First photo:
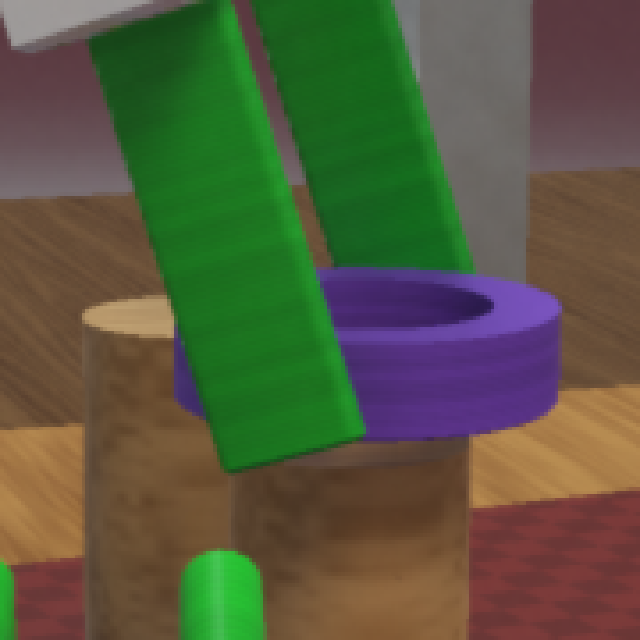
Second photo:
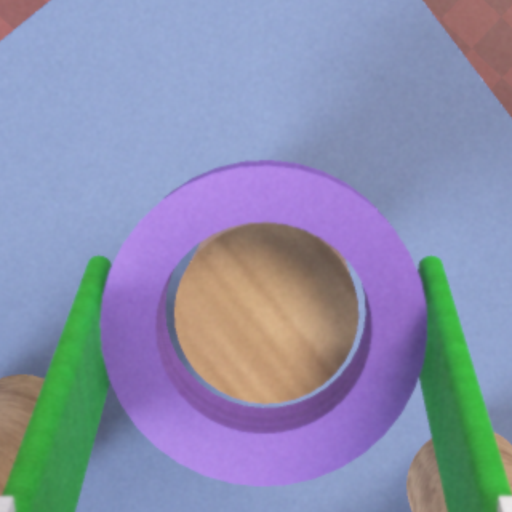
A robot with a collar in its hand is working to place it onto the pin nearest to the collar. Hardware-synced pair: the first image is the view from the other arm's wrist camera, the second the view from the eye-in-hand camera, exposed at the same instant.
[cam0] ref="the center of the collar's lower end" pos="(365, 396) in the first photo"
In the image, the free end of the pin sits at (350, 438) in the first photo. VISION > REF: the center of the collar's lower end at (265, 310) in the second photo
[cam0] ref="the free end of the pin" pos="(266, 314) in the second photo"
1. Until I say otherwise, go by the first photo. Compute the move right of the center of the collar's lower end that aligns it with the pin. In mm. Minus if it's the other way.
-1.4
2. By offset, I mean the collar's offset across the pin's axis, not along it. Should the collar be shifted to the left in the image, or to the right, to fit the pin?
It should be shifted to the left.
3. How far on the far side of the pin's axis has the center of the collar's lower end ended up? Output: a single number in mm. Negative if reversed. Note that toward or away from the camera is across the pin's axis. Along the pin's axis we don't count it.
-0.4
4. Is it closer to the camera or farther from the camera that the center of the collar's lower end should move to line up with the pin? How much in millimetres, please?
0.4 mm farther
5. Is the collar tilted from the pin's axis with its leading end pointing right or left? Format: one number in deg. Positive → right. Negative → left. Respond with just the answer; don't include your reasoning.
0
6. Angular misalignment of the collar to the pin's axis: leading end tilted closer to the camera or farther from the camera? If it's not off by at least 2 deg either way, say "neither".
neither
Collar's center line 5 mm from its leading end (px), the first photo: (366, 347)
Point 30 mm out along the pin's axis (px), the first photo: (353, 138)
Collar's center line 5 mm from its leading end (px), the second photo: (264, 320)
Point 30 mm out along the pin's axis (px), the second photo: (261, 384)
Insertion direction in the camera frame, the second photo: [0.00, -0.11, 0.99]
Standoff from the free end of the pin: 4.4 mm
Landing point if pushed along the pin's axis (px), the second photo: (265, 302)
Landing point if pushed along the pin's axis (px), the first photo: (364, 439)
